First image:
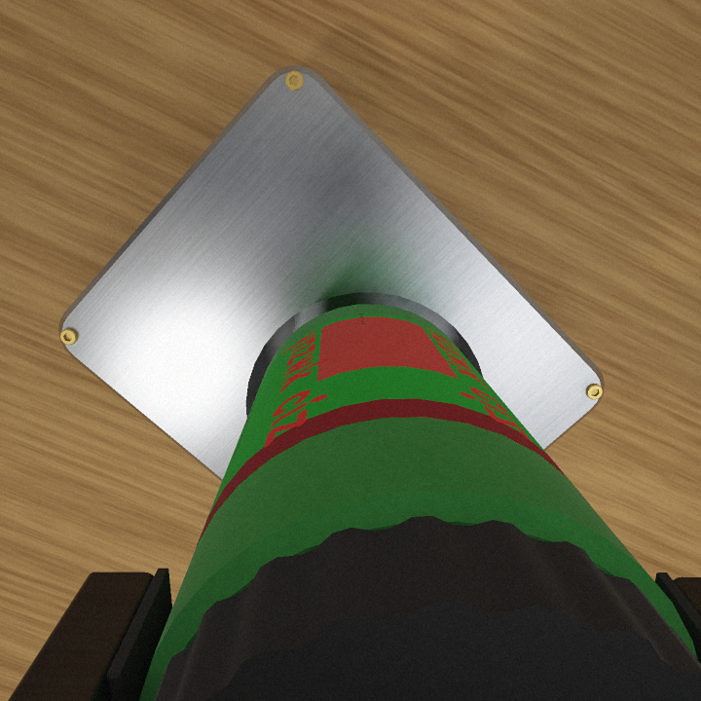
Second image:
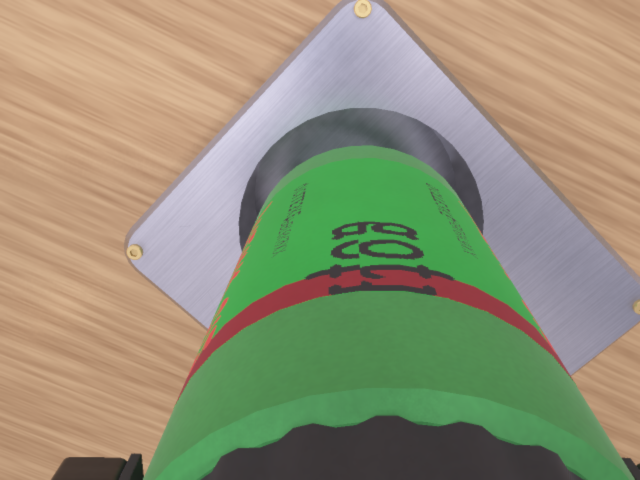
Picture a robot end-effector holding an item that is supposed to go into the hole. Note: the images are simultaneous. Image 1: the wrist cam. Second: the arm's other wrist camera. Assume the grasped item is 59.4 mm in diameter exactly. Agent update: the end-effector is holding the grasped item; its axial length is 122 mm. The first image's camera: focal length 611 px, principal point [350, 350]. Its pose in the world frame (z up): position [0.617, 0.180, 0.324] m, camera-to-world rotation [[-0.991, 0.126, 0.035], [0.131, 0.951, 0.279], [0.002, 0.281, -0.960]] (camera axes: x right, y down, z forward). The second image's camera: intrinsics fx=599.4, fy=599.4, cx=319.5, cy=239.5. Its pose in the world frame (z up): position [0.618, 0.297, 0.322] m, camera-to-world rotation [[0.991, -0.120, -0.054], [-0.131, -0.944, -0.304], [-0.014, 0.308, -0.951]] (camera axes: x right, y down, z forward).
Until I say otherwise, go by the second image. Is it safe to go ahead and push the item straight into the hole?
Not yet. Tilt the item's rear end 2° to the near side, pivoting on its leading end. Then slide it straight in.
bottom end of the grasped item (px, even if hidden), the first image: [367, 409]
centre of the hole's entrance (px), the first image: [366, 410]
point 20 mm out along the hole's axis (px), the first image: [368, 440]
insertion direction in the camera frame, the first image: [0.00, -0.28, 0.96]
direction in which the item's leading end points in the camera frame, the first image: [-0.03, -0.24, 0.97]
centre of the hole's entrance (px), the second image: [360, 232]
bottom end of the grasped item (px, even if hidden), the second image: [361, 251]
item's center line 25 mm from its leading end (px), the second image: [364, 290]
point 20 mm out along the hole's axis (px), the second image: [364, 255]
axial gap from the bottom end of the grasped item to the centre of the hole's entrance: 7 mm
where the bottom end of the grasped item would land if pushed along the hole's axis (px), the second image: [360, 243]
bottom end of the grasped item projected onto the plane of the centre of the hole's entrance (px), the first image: [366, 400]
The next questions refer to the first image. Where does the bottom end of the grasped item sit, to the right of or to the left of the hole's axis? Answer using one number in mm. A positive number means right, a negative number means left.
0
